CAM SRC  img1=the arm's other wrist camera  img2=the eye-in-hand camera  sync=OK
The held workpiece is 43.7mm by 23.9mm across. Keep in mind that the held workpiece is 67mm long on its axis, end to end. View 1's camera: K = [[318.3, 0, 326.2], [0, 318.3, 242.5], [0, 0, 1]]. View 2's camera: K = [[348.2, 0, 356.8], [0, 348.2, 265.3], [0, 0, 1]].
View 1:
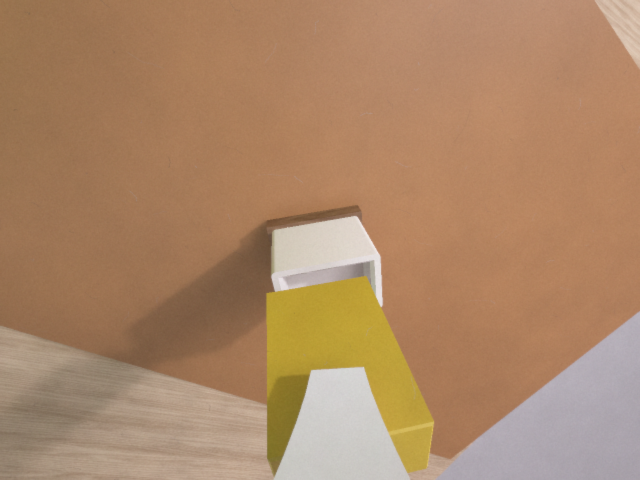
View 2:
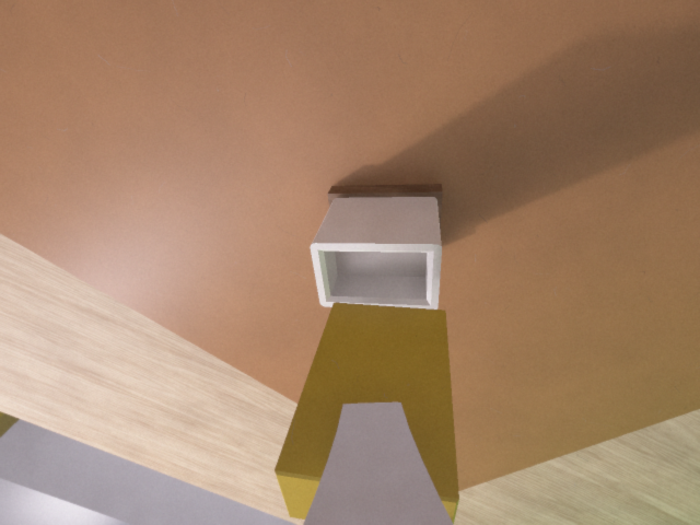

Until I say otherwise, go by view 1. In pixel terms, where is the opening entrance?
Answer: (330, 291)

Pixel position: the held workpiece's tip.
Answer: (319, 304)

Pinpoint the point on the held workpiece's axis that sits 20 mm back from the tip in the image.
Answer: (327, 337)

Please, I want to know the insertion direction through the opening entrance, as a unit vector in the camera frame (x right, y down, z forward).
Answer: [-0.15, -0.47, 0.87]

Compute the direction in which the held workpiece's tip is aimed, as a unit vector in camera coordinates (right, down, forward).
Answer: [-0.16, -0.49, 0.85]

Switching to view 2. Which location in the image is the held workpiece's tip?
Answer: (388, 327)

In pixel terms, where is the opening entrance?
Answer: (375, 278)

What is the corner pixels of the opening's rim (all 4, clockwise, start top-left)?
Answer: (322, 253), (428, 255), (426, 302), (329, 298)

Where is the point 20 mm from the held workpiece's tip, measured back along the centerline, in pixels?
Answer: (383, 365)

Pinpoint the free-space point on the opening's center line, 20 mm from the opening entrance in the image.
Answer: (370, 308)

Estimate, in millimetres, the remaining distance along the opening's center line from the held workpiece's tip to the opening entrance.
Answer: 20.5 mm

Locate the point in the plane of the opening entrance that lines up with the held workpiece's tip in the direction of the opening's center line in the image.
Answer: (391, 296)

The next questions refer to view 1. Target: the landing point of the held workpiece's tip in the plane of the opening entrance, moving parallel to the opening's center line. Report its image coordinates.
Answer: (314, 278)

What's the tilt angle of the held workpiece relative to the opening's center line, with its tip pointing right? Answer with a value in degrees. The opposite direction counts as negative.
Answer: -1

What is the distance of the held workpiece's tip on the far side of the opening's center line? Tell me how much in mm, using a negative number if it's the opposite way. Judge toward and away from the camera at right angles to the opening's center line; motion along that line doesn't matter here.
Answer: -10.3

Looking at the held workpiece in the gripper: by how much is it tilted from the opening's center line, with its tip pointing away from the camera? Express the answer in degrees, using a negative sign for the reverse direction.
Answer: -2

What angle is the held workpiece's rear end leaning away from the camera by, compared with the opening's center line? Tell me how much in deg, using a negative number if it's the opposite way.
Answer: 2

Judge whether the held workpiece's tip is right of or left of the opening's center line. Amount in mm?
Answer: 6.3 mm left

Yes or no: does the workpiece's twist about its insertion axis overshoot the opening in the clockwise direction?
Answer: Yes

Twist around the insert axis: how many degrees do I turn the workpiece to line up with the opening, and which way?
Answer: 2°, counterclockwise

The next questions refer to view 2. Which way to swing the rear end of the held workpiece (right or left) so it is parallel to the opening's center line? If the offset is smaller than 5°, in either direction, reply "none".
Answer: none
